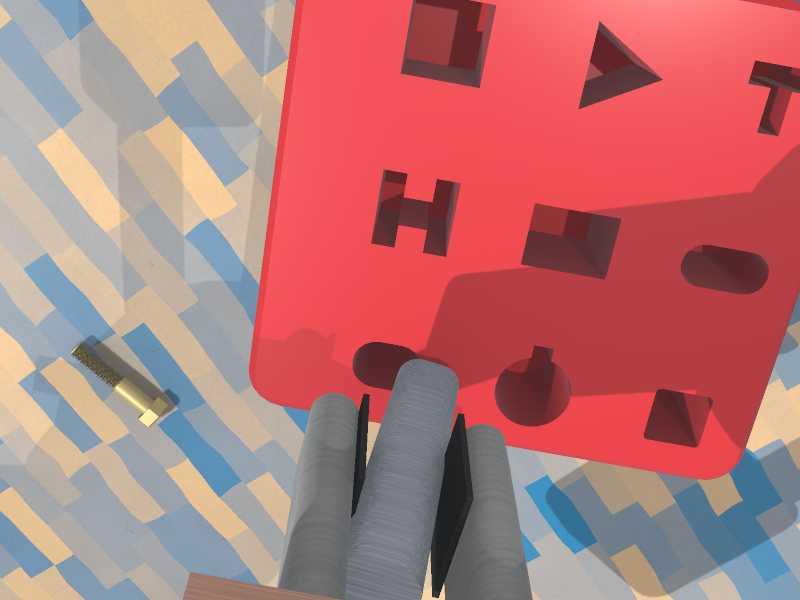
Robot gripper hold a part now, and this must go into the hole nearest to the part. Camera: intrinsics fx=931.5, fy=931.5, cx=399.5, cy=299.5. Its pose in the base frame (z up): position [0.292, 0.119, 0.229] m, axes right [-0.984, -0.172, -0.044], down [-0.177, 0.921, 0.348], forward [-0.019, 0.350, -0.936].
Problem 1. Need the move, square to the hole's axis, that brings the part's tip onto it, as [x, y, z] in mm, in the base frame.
[8.7, 0.3, 0.0]
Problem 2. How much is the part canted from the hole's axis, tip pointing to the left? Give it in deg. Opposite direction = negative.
-5
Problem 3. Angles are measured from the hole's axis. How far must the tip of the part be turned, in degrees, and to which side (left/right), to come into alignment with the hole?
5 degrees, left
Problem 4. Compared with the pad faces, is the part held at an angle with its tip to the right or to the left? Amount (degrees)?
Right, 9°
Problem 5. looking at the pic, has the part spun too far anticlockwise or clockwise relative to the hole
clockwise
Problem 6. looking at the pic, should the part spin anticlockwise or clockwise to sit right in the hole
anticlockwise
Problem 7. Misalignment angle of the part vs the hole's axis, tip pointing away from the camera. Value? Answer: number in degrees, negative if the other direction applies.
+1
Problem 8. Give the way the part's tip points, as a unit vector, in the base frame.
[-0.09, 0.00, -1.00]
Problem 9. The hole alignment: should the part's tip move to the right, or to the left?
Left
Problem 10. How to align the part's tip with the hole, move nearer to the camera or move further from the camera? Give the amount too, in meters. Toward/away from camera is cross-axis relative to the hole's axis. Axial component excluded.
Nearer, 0.0005 m
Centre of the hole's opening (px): (386, 366)
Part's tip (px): (428, 381)
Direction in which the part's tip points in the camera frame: [0.13, -0.33, 0.93]
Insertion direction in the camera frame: [0.04, -0.35, 0.94]
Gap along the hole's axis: 0.0042 m
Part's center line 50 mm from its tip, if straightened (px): (422, 521)
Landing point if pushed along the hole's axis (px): (428, 372)
